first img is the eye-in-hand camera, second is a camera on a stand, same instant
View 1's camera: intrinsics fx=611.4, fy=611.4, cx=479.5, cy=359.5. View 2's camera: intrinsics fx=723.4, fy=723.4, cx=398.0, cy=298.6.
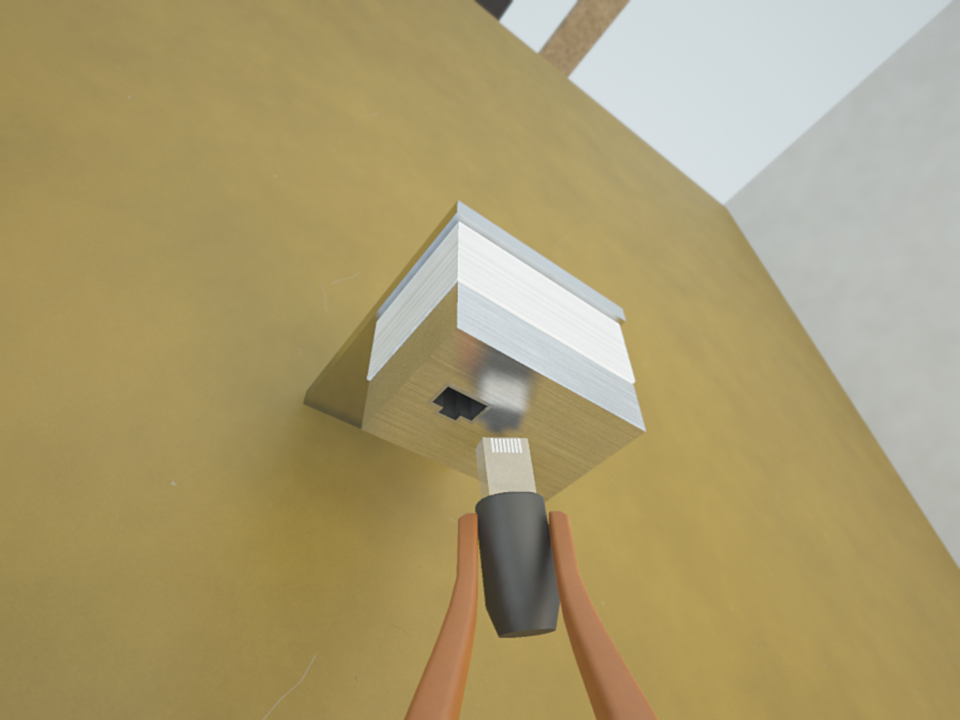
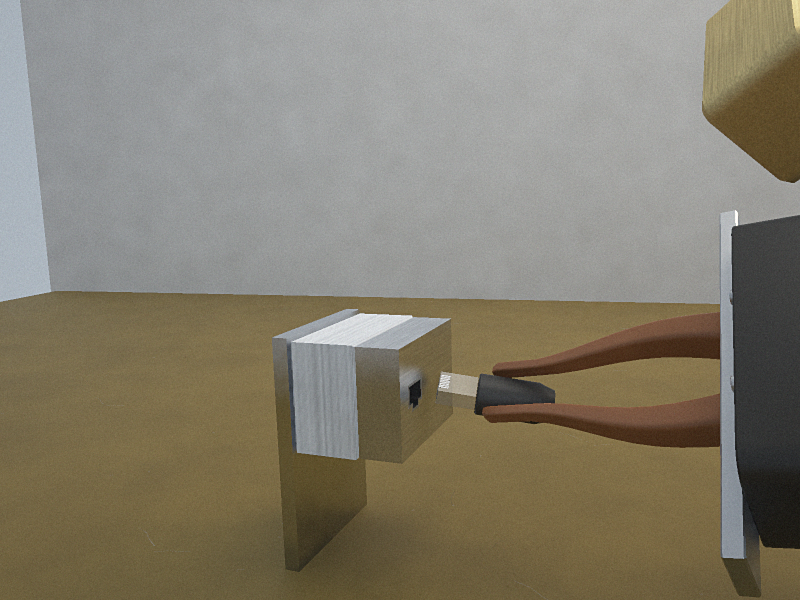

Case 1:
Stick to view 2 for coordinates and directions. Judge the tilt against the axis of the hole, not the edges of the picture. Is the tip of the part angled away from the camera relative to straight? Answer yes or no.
no

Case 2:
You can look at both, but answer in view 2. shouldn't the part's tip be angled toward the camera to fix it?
no

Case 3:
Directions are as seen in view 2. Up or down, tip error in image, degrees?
Up 5°

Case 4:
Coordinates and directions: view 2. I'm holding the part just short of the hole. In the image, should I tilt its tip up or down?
Down

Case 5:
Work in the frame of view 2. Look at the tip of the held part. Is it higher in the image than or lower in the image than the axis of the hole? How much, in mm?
higher, 2.5 mm

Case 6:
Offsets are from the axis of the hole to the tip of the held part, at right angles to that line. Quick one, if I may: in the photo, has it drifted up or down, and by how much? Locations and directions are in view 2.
Up, 2.5 mm

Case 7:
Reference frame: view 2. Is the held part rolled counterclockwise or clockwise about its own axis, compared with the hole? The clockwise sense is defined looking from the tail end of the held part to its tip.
counterclockwise

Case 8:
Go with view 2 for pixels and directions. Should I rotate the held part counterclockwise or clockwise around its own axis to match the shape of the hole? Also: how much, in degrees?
clockwise, 22°

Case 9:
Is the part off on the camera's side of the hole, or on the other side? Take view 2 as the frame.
the other side

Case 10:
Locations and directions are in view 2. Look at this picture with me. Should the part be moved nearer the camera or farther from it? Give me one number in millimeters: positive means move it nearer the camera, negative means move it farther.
+13.7 mm
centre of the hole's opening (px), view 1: (460, 404)
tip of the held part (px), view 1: (501, 442)
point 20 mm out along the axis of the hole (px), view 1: (459, 471)
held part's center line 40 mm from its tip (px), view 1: (524, 614)
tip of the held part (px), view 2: (438, 387)
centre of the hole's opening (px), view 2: (415, 392)
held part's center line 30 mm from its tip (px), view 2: (516, 400)
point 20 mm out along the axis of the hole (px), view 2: (467, 396)
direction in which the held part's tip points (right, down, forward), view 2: [-0.98, -0.15, 0.12]
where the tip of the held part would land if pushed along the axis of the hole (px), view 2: (427, 386)
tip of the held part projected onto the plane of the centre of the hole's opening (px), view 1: (500, 429)
